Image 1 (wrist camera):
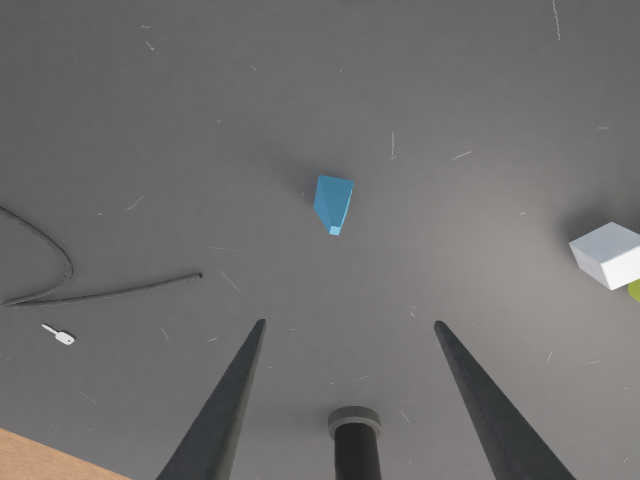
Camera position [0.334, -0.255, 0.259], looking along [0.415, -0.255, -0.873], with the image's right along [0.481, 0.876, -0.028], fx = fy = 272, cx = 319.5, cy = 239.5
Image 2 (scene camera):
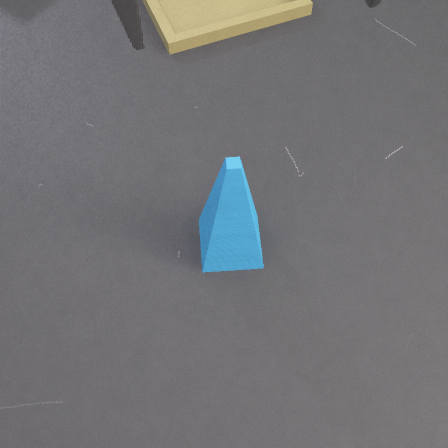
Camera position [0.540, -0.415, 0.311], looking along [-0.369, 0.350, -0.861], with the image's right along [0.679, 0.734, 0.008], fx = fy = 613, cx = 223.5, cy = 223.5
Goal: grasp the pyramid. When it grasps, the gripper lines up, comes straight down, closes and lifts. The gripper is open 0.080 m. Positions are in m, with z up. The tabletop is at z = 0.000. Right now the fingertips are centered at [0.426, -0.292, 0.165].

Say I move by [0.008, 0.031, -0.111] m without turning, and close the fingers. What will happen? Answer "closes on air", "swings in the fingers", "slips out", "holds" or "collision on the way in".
collision on the way in

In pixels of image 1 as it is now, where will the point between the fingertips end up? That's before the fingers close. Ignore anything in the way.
[379, 214]
